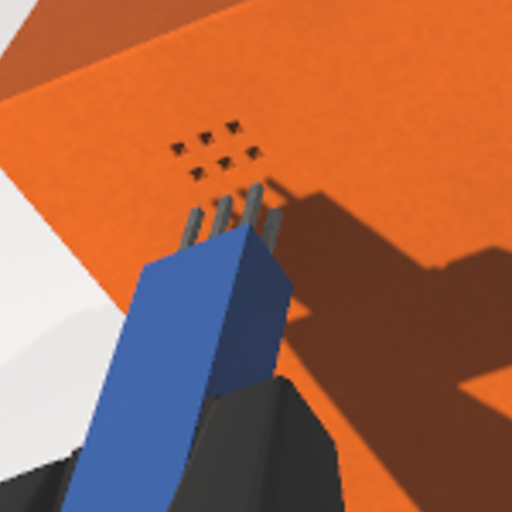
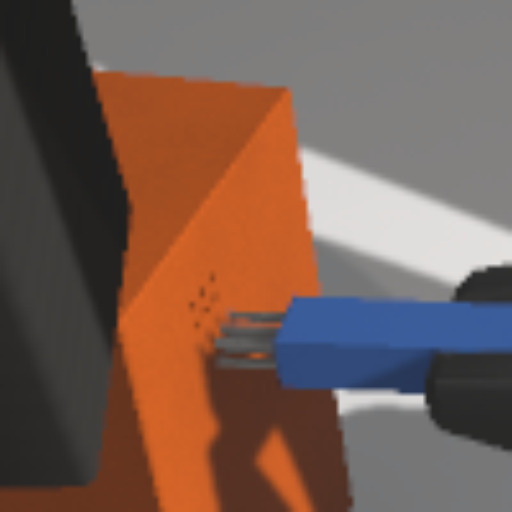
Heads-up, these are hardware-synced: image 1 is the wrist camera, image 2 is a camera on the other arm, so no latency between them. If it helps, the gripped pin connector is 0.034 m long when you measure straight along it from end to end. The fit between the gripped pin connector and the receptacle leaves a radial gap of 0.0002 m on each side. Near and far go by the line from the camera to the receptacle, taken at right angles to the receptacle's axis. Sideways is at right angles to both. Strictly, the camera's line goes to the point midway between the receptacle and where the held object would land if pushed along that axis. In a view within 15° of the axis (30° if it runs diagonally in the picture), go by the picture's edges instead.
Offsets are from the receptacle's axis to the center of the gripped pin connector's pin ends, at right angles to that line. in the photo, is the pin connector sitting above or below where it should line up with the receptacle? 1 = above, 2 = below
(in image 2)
2
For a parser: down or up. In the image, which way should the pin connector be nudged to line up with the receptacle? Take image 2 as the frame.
up
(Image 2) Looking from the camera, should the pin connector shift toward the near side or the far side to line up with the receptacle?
Near side
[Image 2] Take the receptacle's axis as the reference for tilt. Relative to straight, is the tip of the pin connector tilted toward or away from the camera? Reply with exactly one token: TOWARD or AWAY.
TOWARD
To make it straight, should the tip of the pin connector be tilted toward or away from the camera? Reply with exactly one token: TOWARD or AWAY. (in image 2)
AWAY
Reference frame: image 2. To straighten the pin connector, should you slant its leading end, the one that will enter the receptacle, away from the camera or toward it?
away
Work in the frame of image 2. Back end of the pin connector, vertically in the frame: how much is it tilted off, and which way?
6°, up
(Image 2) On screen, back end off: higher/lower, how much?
Higher, 6°
